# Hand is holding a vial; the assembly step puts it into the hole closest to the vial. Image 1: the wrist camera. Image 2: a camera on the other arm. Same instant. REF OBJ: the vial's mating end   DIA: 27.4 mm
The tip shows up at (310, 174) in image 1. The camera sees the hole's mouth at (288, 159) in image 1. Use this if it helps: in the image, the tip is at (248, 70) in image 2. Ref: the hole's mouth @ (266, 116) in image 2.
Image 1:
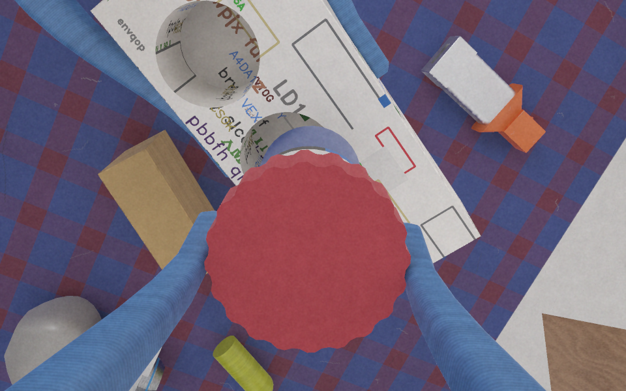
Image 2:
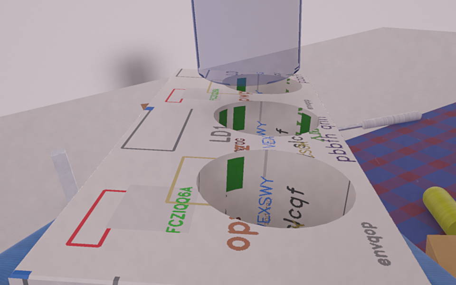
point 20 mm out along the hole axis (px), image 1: (282, 185)
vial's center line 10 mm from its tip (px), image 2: (247, 33)
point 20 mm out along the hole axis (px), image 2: (272, 40)
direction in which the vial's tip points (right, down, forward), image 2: [0.06, 0.89, 0.46]
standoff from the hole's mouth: 11 mm
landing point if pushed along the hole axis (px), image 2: (246, 110)
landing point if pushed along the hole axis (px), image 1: (312, 161)

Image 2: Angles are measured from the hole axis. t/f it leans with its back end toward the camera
true

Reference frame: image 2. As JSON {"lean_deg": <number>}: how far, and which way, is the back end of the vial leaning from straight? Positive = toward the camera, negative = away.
{"lean_deg": 5}

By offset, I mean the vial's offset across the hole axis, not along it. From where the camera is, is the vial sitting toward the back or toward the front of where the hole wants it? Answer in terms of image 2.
back

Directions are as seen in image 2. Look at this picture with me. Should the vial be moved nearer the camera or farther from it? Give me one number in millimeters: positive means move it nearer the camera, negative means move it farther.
+4 mm

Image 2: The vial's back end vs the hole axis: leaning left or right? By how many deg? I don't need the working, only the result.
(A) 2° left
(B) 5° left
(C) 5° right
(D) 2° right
B

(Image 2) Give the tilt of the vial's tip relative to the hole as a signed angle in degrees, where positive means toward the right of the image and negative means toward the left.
+5°

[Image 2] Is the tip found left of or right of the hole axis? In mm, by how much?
6 mm left

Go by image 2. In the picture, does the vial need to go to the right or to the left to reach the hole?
It needs to go to the right.
